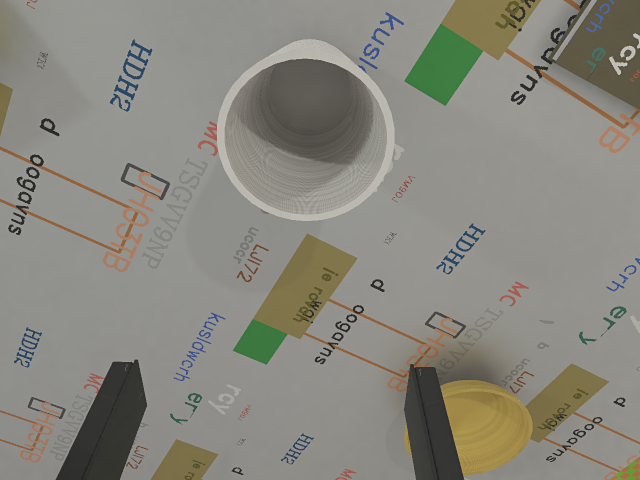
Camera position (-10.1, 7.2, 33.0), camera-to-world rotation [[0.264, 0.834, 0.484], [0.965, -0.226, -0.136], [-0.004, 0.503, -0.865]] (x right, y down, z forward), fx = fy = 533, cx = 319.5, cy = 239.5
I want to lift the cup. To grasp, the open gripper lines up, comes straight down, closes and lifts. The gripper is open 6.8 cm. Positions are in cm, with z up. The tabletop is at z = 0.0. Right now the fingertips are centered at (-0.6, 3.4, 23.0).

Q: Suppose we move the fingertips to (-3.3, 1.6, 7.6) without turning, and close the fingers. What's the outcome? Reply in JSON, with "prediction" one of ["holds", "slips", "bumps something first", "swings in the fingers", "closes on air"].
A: {"prediction": "holds"}
